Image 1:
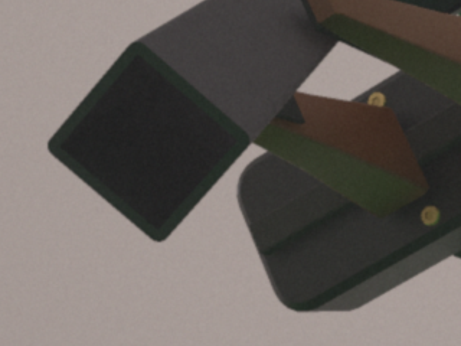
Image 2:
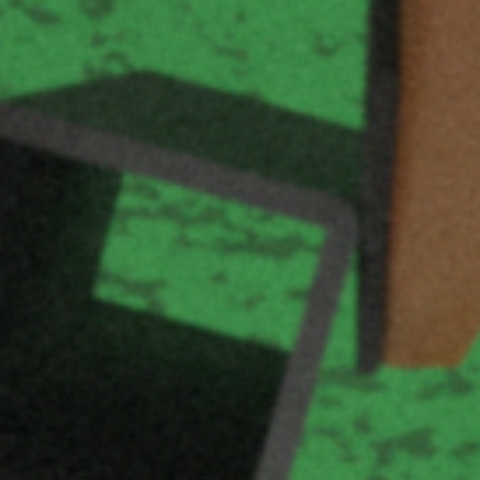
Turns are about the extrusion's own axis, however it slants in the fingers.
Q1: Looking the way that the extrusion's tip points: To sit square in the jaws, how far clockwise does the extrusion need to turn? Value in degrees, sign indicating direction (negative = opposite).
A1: -16
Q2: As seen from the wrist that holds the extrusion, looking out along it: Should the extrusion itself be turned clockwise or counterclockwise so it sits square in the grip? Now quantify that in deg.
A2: Counterclockwise, 16 degrees
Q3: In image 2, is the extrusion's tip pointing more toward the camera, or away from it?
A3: Away
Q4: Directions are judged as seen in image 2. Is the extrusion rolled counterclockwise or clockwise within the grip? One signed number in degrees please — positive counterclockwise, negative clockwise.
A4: -16
